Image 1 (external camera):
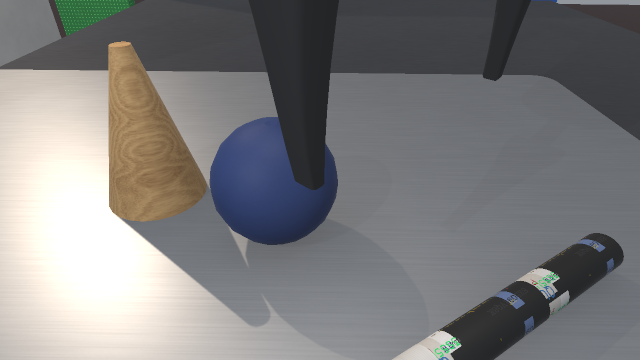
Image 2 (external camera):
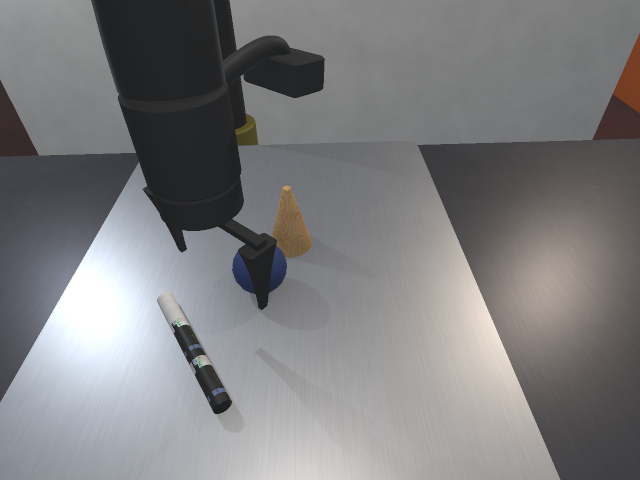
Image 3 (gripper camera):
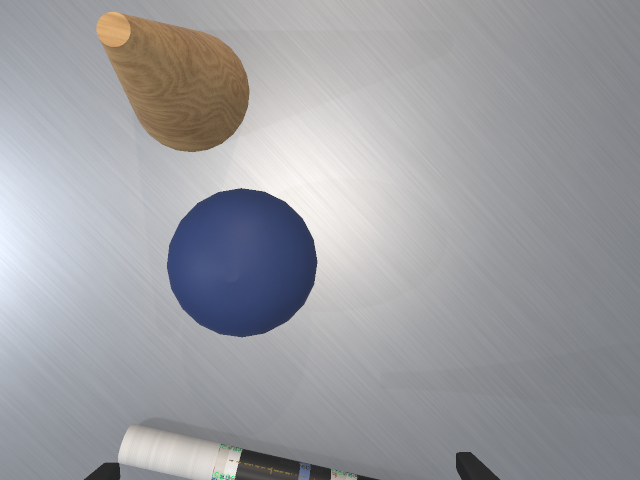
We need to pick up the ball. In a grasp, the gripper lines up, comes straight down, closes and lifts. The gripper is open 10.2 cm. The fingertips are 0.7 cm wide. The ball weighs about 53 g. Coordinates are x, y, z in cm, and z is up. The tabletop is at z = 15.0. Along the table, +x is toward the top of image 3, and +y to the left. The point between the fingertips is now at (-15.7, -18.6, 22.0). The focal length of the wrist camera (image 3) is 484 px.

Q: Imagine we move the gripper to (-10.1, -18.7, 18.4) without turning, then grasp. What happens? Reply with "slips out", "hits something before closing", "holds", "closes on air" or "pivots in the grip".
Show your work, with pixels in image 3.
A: Open fingertips: (157, 270) and (435, 262)
Their height above the table: 3.4 cm
Way in: clear.
The fingers overlap it by 2.1 cm from their tips.
Width at the pads: 5.3 cm
Once gripped, the pads press on it about 10° from head-on.
Weight: about 53 g
Center of mass: (243, 262), 0.1 cm horizontally from the middle of where it's gripped
The pads can hold that.
Answer: holds

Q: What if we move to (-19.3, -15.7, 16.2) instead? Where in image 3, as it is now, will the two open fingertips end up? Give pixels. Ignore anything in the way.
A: (110, 474) and (348, 466)

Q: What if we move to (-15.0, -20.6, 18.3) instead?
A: (211, 398) and (481, 390)

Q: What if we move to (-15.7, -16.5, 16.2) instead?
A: (126, 392) and (367, 385)

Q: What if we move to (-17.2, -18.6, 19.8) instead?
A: (147, 475) and (436, 467)

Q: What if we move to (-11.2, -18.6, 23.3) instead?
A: (93, 339) and (474, 329)
